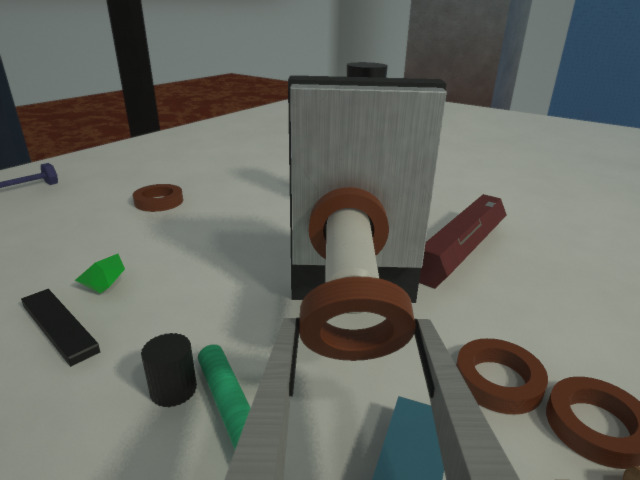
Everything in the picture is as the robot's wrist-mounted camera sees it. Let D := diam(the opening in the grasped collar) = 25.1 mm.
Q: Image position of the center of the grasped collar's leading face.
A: [355, 310]

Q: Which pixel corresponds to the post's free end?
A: [353, 294]

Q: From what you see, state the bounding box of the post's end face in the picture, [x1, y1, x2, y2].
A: [330, 275, 376, 313]

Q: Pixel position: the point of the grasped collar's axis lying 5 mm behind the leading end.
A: [356, 322]

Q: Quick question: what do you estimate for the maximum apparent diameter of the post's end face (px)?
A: 46

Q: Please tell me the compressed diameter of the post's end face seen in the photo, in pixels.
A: 38

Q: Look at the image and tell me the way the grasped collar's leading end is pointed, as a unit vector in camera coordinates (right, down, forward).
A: [-0.01, -0.73, 0.68]

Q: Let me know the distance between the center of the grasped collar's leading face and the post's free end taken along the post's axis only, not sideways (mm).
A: 15.2

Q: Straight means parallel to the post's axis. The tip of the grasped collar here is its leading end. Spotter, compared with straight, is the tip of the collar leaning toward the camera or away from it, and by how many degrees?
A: Toward the camera, 19.4°

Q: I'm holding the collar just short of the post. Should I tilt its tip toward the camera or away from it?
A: Away from the camera.

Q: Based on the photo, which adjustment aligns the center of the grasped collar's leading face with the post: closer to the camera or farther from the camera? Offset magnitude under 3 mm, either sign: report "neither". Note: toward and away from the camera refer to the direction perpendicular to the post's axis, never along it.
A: farther

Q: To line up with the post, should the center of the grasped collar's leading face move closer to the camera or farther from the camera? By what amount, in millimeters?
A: 3.8 mm farther
